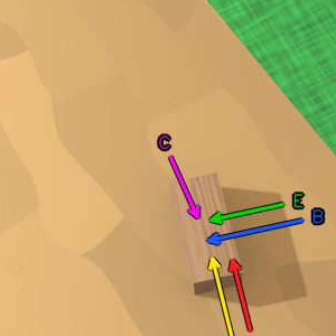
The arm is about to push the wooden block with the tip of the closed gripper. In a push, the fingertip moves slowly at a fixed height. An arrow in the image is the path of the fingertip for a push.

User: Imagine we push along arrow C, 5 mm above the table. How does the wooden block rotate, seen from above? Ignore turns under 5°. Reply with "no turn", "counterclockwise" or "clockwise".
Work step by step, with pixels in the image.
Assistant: The push goes from (170, 157) to (197, 216).
In the image, it goes mostly down.
The center of mass is at (205, 233).
The push's line passes through the center of mass.
Pushing down, through the center of mass, slides it with almost no turn.
Answer: no turn
